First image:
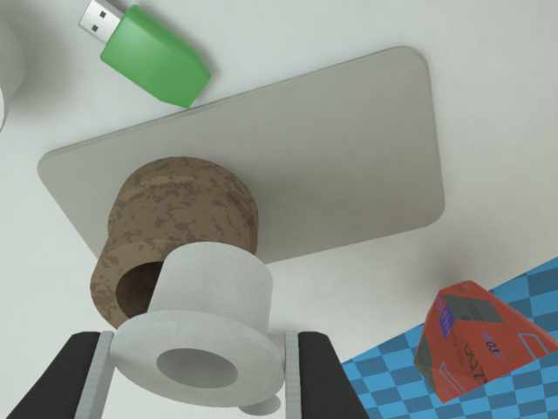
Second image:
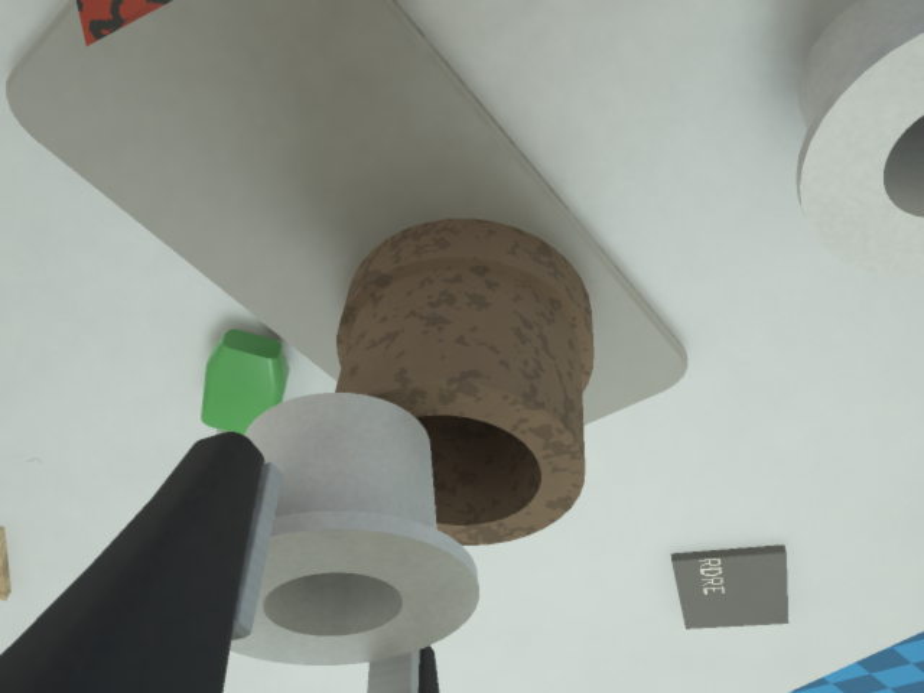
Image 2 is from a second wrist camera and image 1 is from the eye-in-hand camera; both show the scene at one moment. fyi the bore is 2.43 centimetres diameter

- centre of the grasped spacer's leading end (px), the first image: (218, 279)
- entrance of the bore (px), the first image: (169, 300)
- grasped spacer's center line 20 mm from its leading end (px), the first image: (197, 367)
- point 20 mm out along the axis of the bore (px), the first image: (151, 376)
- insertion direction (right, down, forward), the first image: [0.00, -0.59, 0.81]
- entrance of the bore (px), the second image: (451, 474)
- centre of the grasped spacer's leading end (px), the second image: (337, 453)
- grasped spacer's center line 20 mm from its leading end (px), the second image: (333, 602)
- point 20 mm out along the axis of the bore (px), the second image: (435, 612)
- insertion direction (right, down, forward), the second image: [0.09, -0.69, 0.72]
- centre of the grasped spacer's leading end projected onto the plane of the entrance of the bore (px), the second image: (342, 431)
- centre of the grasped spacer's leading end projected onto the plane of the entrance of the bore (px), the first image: (219, 267)
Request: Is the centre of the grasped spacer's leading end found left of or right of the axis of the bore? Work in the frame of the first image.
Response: right
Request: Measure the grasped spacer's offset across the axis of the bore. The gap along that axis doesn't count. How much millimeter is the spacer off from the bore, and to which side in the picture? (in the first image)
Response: 9.7 mm to the right
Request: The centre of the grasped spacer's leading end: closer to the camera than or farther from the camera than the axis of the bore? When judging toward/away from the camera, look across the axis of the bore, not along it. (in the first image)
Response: closer
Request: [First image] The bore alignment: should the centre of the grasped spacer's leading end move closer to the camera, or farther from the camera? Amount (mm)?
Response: farther, 12.7 mm
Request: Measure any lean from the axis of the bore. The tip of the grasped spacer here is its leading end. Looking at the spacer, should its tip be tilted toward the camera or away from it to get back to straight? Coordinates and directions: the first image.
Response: away
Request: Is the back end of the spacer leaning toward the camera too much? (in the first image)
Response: No
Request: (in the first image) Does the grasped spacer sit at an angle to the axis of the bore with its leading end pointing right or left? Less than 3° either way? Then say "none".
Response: right
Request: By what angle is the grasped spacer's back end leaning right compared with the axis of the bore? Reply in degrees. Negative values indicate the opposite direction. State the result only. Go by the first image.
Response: -4
